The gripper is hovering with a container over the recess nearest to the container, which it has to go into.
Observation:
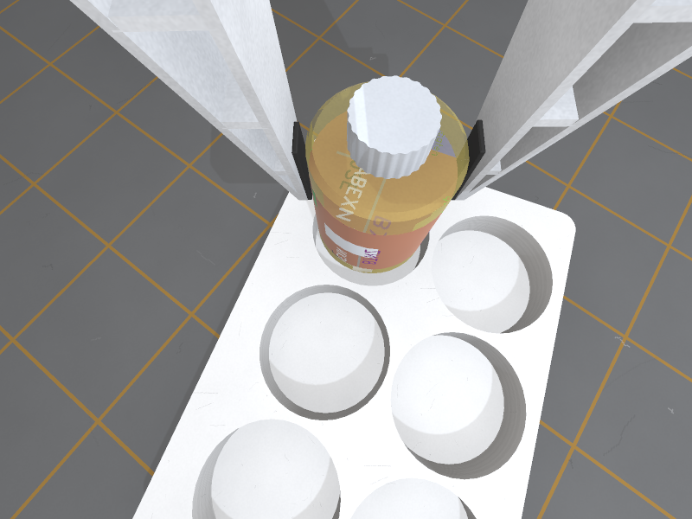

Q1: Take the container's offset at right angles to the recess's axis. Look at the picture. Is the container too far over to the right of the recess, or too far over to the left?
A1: left
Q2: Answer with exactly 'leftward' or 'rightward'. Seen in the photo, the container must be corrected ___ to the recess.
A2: rightward
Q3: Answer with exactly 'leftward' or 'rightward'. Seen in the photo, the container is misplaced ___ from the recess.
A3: leftward
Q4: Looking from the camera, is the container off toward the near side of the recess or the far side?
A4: Far side
